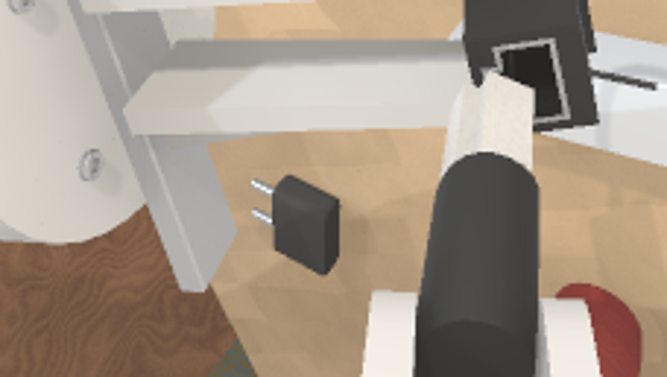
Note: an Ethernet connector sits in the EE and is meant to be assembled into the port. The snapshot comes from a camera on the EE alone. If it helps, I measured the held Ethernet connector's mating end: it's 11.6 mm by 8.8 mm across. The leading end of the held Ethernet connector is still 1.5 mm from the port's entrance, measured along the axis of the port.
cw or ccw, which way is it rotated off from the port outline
cw
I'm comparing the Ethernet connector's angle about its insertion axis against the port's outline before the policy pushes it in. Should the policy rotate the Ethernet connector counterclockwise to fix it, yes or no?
Yes.
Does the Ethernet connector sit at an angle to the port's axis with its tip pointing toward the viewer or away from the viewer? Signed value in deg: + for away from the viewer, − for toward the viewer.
0
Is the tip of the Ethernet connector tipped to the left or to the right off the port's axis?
right
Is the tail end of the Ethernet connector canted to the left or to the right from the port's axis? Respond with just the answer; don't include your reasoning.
left
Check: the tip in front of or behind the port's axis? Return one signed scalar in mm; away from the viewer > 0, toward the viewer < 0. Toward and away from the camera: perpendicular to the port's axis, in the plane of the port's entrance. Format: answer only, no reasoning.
3
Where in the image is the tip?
(494, 109)
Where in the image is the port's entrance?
(532, 83)
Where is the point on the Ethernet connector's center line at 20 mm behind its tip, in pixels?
(484, 227)
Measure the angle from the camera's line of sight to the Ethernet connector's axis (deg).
40
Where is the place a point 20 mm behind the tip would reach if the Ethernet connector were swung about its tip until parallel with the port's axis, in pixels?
(495, 227)
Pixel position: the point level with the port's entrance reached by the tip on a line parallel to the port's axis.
(494, 102)
